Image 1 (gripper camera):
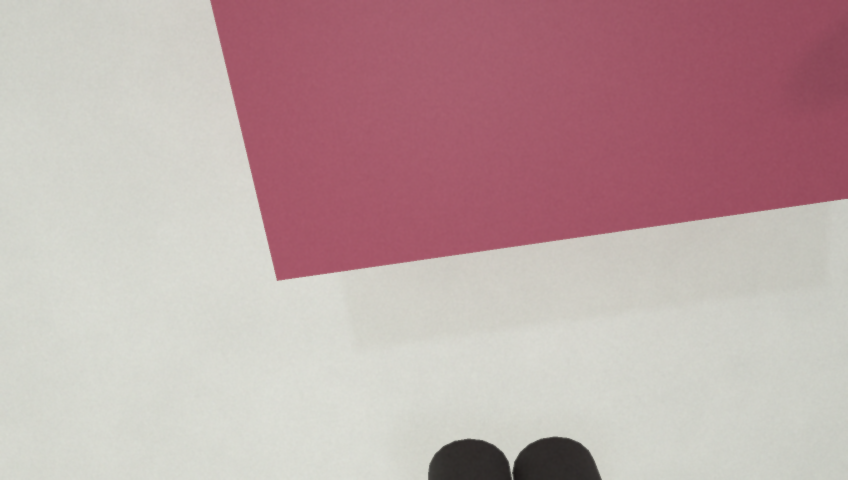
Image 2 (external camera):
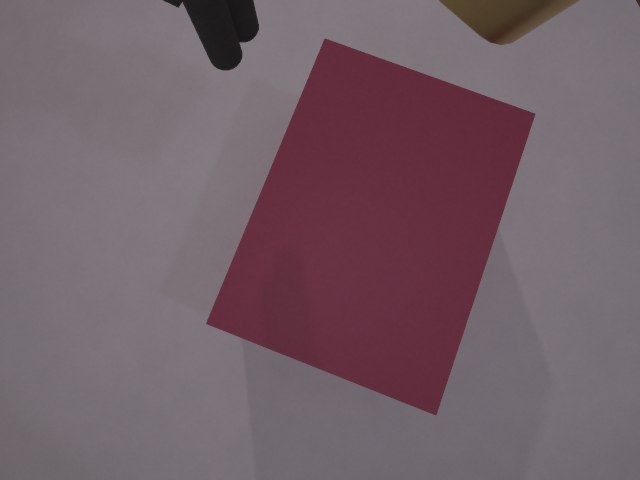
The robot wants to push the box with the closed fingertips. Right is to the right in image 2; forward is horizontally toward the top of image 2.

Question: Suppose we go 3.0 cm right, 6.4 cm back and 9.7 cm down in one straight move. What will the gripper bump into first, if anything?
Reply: The box
